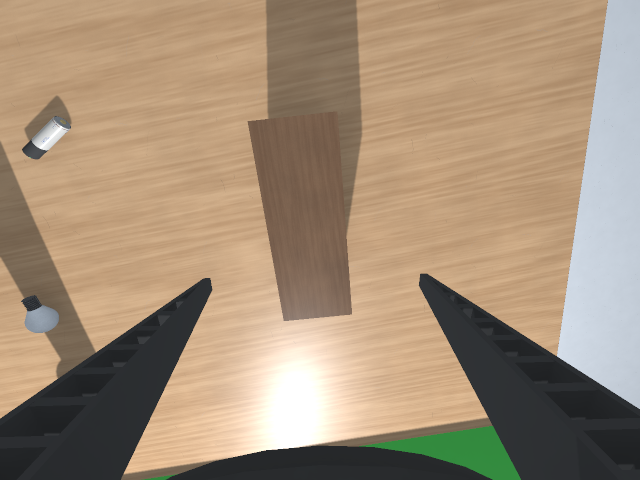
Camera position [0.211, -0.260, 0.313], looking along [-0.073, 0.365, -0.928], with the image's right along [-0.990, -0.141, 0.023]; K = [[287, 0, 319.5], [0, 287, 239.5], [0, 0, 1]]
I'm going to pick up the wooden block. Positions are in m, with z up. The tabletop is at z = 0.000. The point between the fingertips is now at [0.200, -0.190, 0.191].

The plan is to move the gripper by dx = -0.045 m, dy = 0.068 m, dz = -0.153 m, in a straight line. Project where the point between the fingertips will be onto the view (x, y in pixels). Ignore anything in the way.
[347, 269]

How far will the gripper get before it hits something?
About 0.108 m

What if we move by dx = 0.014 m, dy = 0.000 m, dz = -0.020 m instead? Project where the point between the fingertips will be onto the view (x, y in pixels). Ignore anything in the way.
[290, 260]

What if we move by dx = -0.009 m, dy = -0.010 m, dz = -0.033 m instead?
[332, 240]
